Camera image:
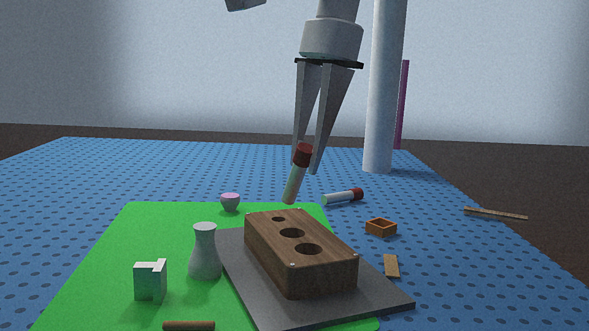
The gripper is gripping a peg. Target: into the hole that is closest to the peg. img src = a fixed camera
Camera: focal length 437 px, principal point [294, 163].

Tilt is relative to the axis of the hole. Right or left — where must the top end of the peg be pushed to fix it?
It must be pushed to the left.
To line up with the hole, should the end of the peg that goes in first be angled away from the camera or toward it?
toward
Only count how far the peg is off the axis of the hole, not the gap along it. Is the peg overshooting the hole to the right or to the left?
right
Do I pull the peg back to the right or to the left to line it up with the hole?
left
